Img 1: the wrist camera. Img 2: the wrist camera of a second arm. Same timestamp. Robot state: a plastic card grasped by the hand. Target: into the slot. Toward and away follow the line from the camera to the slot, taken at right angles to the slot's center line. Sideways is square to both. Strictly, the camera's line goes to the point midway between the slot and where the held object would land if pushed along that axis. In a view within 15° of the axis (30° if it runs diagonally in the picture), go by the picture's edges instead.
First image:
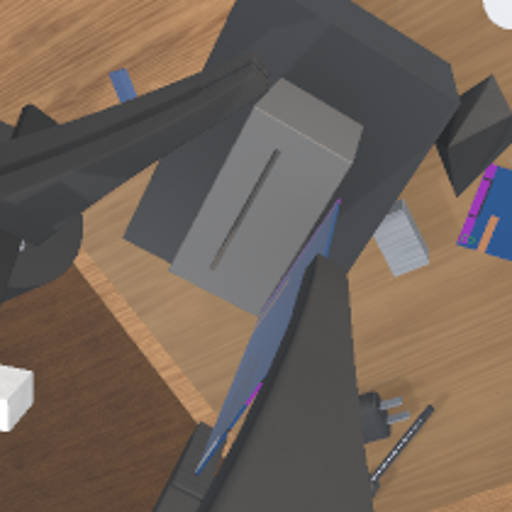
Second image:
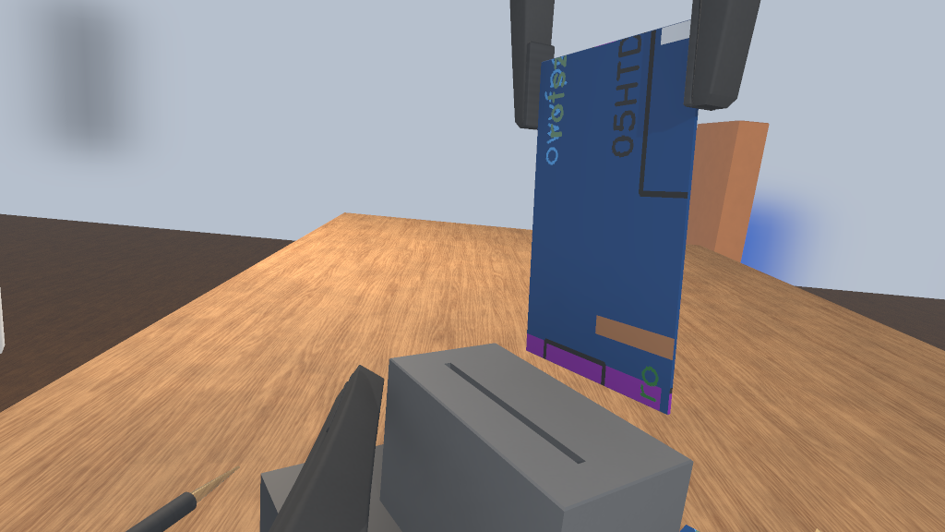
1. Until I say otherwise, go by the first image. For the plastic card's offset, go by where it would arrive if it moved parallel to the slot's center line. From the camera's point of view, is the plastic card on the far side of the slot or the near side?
The far side
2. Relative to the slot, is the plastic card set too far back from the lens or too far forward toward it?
Too far back from the lens, 4.5 mm.
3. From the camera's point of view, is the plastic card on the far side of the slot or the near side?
The far side
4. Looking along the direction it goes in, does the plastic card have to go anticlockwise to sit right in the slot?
Yes
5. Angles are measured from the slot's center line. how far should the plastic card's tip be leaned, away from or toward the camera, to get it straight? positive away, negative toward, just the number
-6°
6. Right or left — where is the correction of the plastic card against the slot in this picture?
Left
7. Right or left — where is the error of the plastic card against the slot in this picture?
Right
